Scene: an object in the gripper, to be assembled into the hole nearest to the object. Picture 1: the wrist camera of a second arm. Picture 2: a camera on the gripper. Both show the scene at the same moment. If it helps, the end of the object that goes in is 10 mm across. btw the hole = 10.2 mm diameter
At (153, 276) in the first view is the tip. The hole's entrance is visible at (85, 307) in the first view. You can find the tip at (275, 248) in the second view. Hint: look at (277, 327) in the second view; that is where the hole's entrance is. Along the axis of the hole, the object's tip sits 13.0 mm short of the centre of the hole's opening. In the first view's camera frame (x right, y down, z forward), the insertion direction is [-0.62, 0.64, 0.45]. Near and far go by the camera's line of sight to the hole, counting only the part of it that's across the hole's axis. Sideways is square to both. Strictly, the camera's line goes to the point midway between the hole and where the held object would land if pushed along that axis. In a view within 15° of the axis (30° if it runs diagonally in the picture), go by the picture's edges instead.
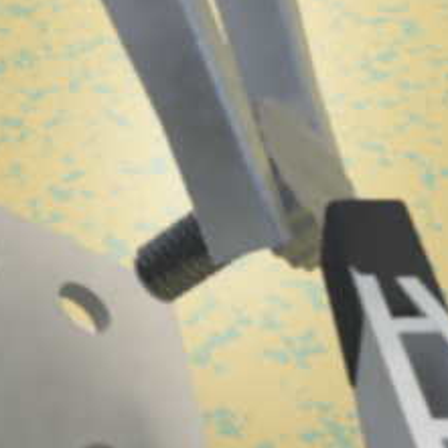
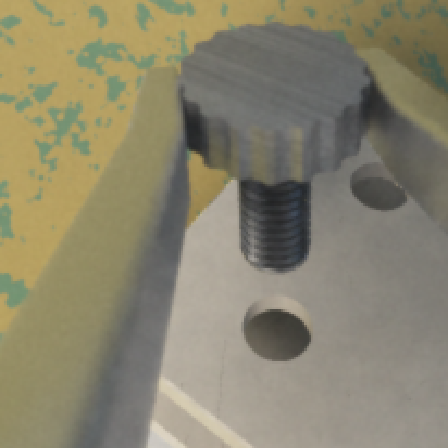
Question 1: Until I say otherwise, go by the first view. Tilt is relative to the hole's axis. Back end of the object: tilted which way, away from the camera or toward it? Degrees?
Toward the camera, 1.7°
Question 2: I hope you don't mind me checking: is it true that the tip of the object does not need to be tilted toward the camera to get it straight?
No
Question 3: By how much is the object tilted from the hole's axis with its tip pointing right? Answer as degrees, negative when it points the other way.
-9.2
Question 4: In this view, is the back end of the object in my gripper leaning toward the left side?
No
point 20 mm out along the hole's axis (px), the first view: (165, 225)
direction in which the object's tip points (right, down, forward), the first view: [-0.71, 0.51, 0.48]
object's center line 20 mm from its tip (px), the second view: (273, 134)
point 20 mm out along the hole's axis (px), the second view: (280, 243)
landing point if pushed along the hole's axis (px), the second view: (273, 301)
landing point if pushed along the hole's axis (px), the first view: (101, 327)
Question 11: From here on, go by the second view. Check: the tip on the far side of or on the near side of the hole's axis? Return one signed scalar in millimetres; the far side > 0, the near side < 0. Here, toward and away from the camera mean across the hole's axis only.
+4
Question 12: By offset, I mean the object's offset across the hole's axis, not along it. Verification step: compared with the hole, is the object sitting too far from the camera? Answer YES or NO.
YES
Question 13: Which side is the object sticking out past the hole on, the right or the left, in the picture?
left
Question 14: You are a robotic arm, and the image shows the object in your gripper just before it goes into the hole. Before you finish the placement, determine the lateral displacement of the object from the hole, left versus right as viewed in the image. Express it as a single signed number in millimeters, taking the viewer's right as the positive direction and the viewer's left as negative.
-1 mm
